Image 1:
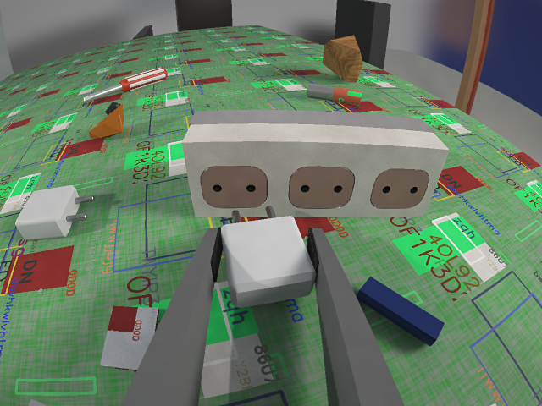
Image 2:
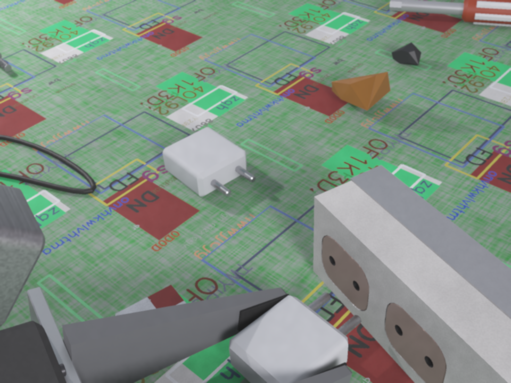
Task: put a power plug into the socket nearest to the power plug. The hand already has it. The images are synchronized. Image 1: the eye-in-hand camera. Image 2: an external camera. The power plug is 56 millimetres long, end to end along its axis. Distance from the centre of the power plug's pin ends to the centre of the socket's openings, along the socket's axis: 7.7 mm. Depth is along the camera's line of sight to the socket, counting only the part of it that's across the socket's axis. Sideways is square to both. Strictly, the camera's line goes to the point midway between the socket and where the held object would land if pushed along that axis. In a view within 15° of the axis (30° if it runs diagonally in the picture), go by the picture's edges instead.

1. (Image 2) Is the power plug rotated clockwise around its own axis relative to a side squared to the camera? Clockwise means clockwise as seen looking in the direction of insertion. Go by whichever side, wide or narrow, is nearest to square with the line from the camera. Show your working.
Across its tip, its midline runs from [324, 293] to [361, 320]
Square to the camera, that would run from [327, 287] to [359, 326]
So it's rolled about 28° anticlockwise
So: no

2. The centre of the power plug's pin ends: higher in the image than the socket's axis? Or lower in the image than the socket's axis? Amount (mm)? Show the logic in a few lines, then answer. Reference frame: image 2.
Tip at [342, 306], socket at [344, 273]
Gap along the axis ≈ 7.7 mm
Pushed straight in, it lands at [356, 299]
Its miss has a component of 29.5 px toward the bottom of the picture
Scale that way ≈ 2.15 px/mm
Offset = 29.5 / 2.15 = 13.7 mm
So: 13.7 mm lower

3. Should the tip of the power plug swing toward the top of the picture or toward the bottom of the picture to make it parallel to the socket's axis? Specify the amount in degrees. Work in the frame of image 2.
10 degrees down

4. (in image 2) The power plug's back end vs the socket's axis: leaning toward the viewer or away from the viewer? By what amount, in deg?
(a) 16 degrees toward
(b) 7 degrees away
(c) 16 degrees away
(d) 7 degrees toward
d
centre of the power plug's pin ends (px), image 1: [252, 210]
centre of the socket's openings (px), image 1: [234, 188]
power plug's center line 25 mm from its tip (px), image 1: [260, 242]
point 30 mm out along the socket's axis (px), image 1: [228, 225]
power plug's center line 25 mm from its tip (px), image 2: [305, 337]
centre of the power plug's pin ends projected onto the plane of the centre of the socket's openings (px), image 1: [252, 201]
